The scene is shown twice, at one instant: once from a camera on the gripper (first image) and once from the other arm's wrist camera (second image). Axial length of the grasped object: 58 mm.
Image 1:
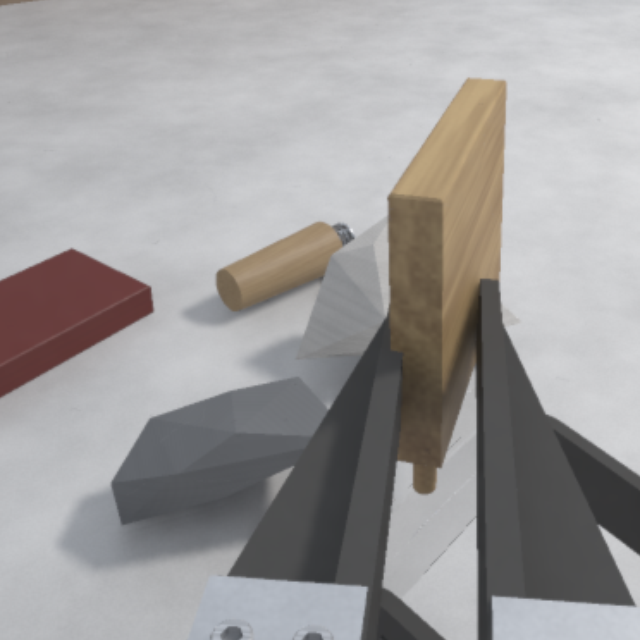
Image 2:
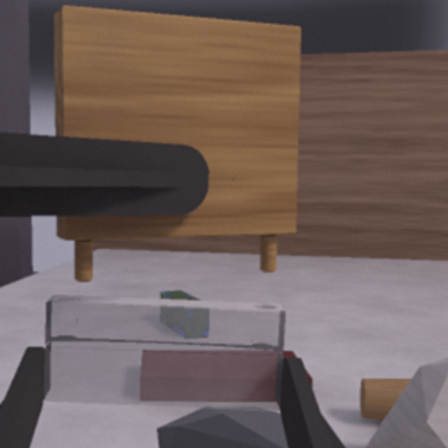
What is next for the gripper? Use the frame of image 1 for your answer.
Twist the grasped object 22° clockwise, as seen from its tail end. Move the grasped object 1.8 mm to the left and 2.7 mm toward the viewer. Then slide it straight in.
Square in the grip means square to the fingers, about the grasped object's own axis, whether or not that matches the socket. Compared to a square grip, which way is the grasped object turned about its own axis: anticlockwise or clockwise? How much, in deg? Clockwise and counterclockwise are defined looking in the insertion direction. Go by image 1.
11° clockwise
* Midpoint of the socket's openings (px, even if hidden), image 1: [442, 437]
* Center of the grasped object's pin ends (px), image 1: [453, 403]
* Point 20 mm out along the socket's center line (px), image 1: [446, 351]
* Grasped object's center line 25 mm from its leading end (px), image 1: [454, 293]
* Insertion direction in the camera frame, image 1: [-0.03, 0.93, 0.36]
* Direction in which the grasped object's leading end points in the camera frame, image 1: [0.00, 0.93, 0.38]
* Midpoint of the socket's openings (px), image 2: [165, 302]
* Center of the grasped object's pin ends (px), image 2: [180, 276]
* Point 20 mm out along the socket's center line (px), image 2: [168, 217]
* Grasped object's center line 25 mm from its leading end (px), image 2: [181, 168]
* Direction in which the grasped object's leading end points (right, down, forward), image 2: [0.00, 0.99, 0.10]
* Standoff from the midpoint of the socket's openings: 6.3 mm
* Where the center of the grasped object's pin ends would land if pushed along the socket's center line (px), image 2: [179, 303]
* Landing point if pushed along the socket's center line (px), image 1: [452, 429]
